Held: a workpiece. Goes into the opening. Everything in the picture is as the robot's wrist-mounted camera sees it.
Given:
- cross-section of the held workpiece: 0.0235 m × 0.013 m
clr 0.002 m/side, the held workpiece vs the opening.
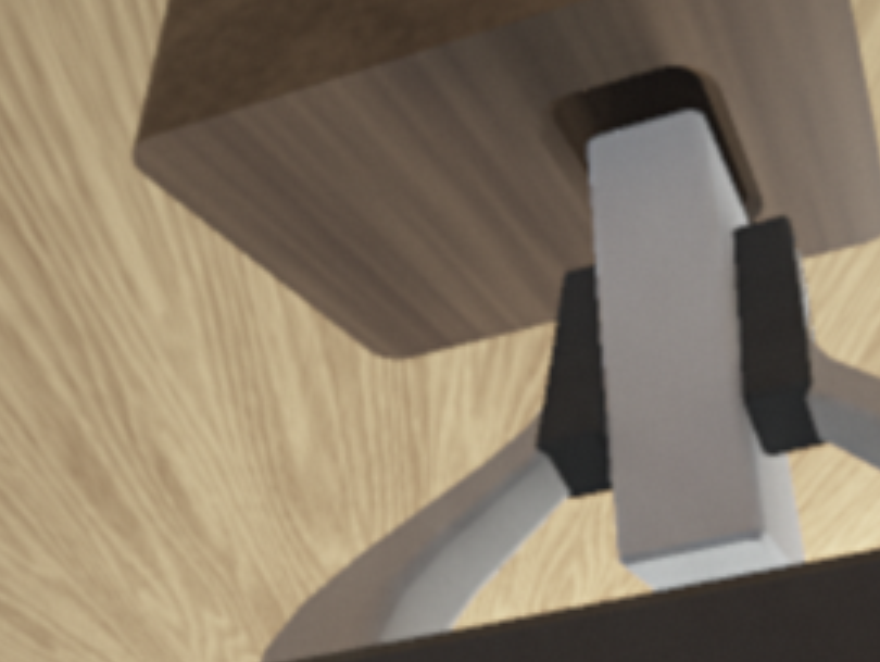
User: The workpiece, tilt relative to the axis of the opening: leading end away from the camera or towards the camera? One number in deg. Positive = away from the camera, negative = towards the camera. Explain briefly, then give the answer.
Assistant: Leading end at (673,184)
30 mm back along its center line: (702,417)
If it were straight, that would be at (702,417)
The difference has a component of 0.0 px towards the camera
At about 4.21 px/mm, that's 0.0 / 4.21 = 0.0 mm
Its rear end leans asin(0.0 / 30) = 0° that way
Answer: 0
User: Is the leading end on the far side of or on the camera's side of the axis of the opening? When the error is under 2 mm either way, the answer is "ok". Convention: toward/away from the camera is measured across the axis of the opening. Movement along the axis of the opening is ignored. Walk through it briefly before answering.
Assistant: Leading end at (673,184), opening at (658,170)
Gap along the axis ≈ 1.6 mm
Pushed straight in, it lands at (671,173)
Its miss has a component of 4.7 px away from the camera
Scale that way ≈ 5.51 px/mm
Offset = 4.7 / 5.51 = 0.9 mm
Answer: ok
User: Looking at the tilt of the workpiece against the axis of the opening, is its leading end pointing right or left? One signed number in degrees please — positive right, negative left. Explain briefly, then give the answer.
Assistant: Leading end at (673,184)
30 mm back along its center line: (702,417)
If it were straight, that would be at (702,417)
The difference has a component of 0.0 px right
At about 9.92 px/mm, that's 0.0 / 9.92 = 0.0 mm
Its rear end leans asin(0.0 / 30) = 0° that way
Answer: 0
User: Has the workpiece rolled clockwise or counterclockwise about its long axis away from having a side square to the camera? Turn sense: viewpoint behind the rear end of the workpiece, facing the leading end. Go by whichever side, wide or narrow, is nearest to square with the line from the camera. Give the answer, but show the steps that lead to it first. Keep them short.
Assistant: Across its leading end, its midline runs from (625,197) to (721,171)
Square to the camera, that would run from (623,190) to (722,178)
So it's rolled about 13° counterclockwise
Answer: counterclockwise
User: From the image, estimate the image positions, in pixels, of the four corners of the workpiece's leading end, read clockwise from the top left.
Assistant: (591,138), (694,108), (743,223), (655,247)
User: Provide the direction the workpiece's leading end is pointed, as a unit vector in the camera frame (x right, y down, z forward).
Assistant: [-0.11, -0.86, 0.50]
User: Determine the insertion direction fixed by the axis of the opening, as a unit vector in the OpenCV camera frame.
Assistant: [-0.11, -0.86, 0.50]
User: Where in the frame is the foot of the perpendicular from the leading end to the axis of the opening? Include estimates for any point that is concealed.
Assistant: (659,181)
